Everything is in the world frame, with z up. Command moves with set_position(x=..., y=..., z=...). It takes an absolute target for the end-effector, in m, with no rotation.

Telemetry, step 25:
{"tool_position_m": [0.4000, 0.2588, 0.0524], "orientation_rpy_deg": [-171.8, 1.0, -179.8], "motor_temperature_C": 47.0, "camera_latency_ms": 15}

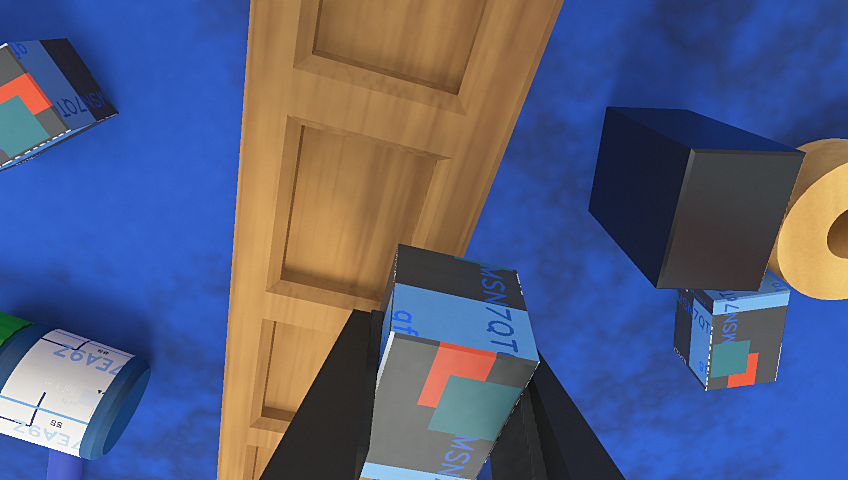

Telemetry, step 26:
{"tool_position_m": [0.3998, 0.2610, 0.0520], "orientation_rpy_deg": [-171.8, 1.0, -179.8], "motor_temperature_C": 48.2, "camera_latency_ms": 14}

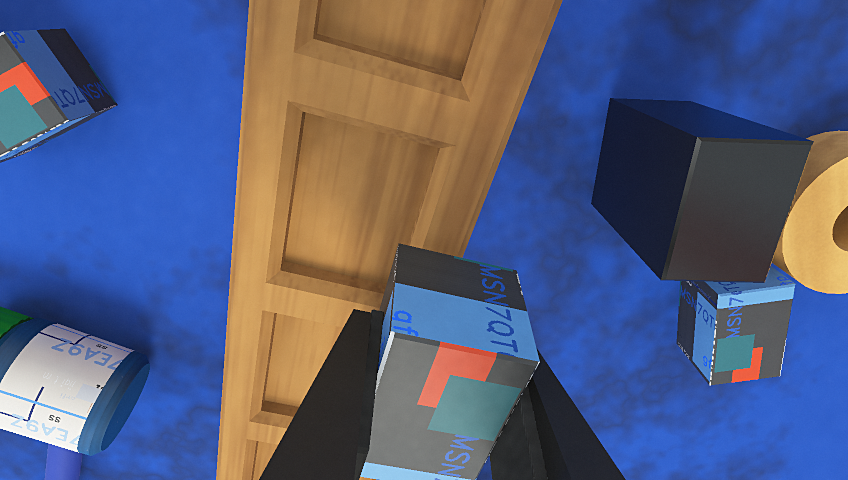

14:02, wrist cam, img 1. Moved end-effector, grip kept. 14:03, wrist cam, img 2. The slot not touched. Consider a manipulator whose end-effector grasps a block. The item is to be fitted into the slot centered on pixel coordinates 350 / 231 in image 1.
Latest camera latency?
14 ms
